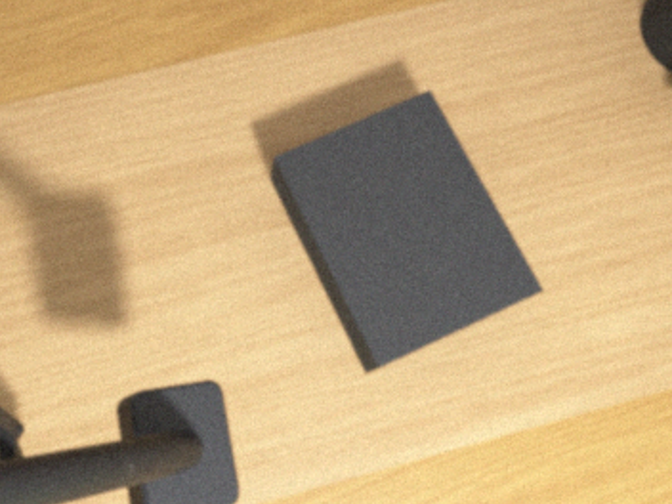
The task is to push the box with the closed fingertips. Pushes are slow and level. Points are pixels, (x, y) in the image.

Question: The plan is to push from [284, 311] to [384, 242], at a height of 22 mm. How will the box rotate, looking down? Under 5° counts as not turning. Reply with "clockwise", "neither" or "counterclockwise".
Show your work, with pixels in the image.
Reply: In the image, it goes mostly right.
The center of mass is at [397, 231].
The push's line passes through the center of mass.
Pushing right, through the center of mass, slides it with almost no turn.
Answer: neither
